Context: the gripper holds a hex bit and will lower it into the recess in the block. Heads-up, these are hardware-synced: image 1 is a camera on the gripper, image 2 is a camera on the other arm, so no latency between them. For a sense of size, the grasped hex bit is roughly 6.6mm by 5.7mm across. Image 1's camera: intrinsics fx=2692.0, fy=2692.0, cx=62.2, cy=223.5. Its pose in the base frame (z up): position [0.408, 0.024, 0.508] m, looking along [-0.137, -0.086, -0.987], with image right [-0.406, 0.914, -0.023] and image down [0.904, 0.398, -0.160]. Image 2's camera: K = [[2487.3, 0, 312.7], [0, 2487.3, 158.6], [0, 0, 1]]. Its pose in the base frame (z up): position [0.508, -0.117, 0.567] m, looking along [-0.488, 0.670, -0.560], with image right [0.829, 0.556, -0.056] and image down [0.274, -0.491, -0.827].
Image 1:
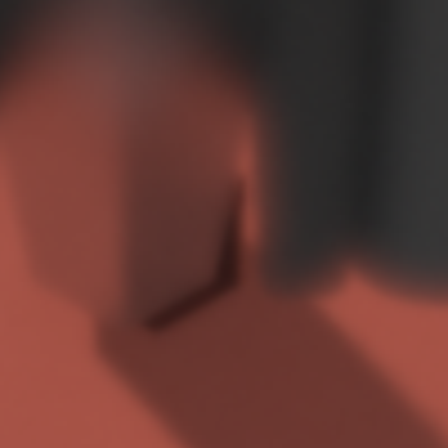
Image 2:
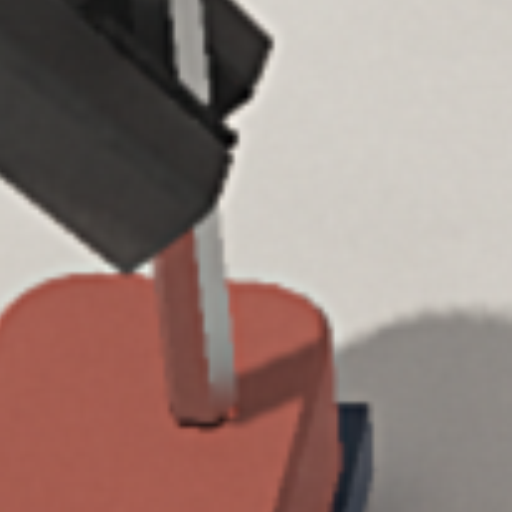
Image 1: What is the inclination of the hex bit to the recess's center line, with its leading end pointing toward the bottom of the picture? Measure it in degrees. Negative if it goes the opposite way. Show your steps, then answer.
Leading end at [121, 231]
30 mm back along its center line: [119, 7]
If it were straight, that would be at [119, 7]
The difference has a component of 0.0 px toward the bottom of the picture
At about 46.44 px/mm, that's 0.0 / 46.44 = 0.0 mm
Its rear end leans asin(0.0 / 30) = 0° that way
=> 0
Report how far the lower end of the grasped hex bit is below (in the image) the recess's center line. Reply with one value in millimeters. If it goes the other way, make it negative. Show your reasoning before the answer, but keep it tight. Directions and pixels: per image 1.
Leading end at [121, 231], recess at [156, 230]
Gap along the axis ≈ 1.3 mm
Pushed straight in, it lands at [121, 238]
Its miss has a component of 7.5 px toward the bottom of the picture
Scale that way ≈ 30.42 px/mm
Offset = 7.5 / 30.42 = 0.2 mm
=> 0.2
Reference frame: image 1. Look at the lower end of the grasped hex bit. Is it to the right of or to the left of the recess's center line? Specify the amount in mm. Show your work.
Leading end at [121, 231], recess at [156, 230]
Gap along the axis ≈ 1.3 mm
Pushed straight in, it lands at [121, 238]
Its miss has a component of 34.4 px to the left
Scale that way ≈ 30.81 px/mm
Offset = 34.4 / 30.81 = 1.1 mm
=> left, 1.1 mm
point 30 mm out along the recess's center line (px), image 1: [171, 10]
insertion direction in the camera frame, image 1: [0.02, 0.16, 0.99]
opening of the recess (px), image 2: [204, 407]
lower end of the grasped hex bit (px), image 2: [203, 404]
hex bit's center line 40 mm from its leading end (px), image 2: [163, 26]
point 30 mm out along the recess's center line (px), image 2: [175, 134]
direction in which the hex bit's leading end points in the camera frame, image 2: [0.06, 0.83, 0.56]
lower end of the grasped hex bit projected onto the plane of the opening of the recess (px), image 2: [204, 415]
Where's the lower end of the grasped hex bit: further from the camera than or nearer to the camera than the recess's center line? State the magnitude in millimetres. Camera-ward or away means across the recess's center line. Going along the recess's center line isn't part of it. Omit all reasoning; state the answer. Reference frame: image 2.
nearer, 1.1 mm
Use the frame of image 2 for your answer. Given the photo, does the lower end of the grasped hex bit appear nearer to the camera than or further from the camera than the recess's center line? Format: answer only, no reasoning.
nearer
